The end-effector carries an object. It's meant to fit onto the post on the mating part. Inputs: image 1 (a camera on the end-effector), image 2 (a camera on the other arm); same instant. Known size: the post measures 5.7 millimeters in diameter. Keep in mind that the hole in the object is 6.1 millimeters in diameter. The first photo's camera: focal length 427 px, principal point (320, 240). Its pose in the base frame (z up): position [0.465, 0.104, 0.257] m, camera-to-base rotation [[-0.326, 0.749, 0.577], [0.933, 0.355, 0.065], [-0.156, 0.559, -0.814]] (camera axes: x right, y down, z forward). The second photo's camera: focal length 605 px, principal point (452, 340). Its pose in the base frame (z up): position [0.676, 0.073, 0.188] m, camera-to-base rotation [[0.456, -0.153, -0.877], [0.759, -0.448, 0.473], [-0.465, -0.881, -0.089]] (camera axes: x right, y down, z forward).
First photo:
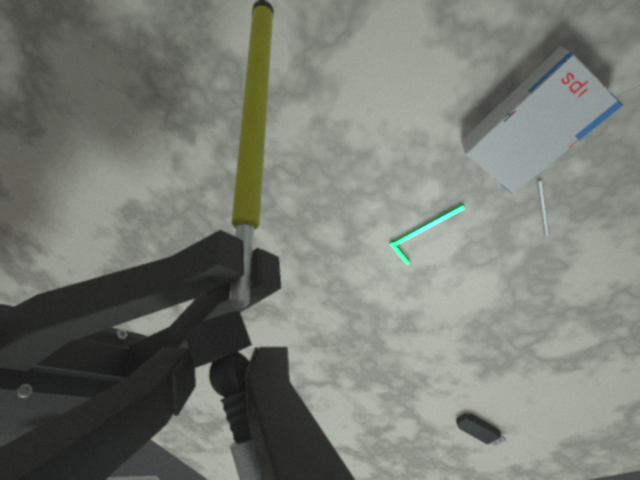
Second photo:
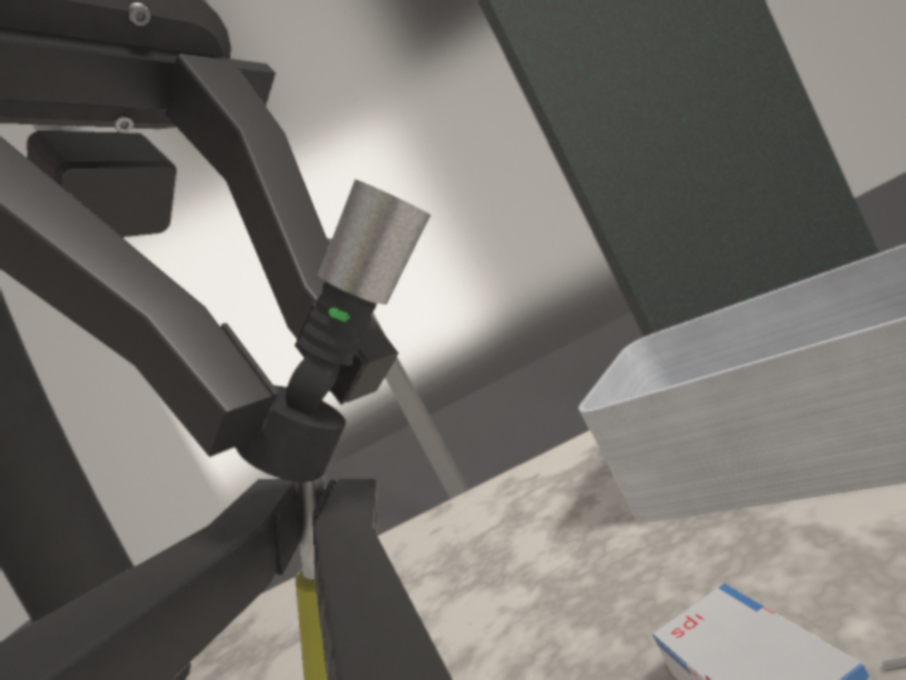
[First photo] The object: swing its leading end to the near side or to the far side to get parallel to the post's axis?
far side
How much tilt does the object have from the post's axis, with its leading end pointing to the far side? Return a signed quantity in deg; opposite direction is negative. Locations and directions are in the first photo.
-9
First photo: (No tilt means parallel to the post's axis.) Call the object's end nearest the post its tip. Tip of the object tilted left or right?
Left
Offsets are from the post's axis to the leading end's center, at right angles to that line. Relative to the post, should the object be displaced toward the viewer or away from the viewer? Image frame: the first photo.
Toward the viewer
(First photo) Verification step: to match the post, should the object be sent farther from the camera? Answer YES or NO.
NO
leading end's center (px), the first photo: (212, 321)
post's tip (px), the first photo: (238, 306)
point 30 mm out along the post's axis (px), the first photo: (229, 418)
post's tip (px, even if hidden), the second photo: (308, 456)
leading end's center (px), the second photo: (279, 457)
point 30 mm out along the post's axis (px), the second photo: (296, 305)
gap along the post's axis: 4 mm
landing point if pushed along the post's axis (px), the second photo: (281, 476)
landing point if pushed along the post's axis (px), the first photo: (213, 309)
